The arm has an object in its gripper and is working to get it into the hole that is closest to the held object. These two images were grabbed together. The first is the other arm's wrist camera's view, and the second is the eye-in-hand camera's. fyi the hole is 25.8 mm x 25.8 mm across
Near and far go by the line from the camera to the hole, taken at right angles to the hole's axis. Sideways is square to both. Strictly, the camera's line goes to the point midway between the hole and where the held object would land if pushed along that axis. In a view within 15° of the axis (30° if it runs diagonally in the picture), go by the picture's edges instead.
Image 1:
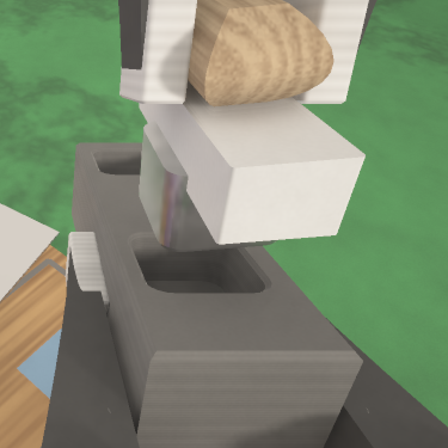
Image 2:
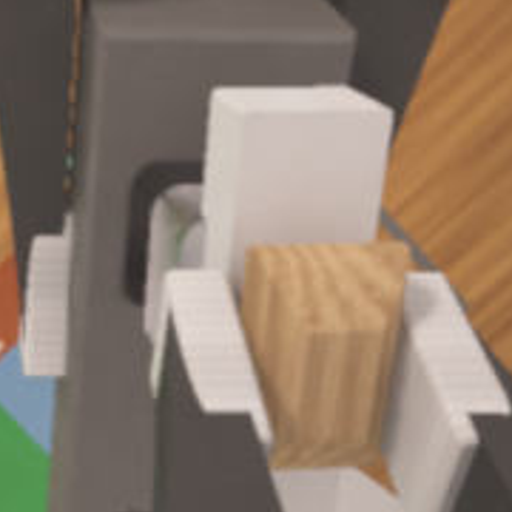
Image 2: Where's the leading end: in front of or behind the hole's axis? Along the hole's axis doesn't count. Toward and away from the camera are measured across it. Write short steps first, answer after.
Image 2: leading end at [228, 263], hole at [209, 241]
Image 1: leading end at [205, 216], hole at [193, 259]
Let g be the gap along the axis, d the offset away from image 2's camera, and s the offset to the right in image 2
s ≈ 1.4 mm
In image 2 it looks 4.1 mm out along the axis: 0.47 g + 0.88 d - 0.01 s = 4.1
In image 1 it looks 9.6 mm out along the axis: 0.88 g + 0.31 d - 0.36 s = 9.6
Solving: g = 12.1 mm, d = -1.8 mm
Final answer: In front

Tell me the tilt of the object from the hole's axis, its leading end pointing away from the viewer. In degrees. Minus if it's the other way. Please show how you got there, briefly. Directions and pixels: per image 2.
If it were straight, the object would be seen about 29° from end-on
It's seen about 26° from end-on
Its tail end leans 29 - 26 = 3° toward the viewer, so its leading end points away from the viewer
Final answer: 3

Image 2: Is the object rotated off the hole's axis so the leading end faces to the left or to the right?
Left
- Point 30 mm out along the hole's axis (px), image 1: [220, 131]
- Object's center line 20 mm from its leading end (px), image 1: [219, 129]
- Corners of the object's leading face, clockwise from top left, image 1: [138, 193], [240, 184], [285, 244], [163, 253]
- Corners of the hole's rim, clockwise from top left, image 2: [135, 163], [303, 166], [277, 313], [121, 311]
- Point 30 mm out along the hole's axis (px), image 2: [247, 336]
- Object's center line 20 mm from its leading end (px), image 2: [272, 313]
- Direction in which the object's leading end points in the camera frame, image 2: [-0.10, -0.39, 0.91]
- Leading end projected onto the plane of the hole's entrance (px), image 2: [213, 228]
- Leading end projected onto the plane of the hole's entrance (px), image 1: [194, 264]

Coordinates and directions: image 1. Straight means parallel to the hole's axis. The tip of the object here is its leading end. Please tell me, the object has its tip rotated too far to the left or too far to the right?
Too far to the right.

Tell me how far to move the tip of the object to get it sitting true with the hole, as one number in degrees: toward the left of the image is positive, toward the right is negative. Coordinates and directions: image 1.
2°

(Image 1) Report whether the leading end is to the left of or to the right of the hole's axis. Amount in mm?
0.4 mm right

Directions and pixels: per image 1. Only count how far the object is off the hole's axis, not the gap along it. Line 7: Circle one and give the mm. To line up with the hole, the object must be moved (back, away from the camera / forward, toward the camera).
Back, away from the camera, 2.2 mm

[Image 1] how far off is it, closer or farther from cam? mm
closer, 2.2 mm
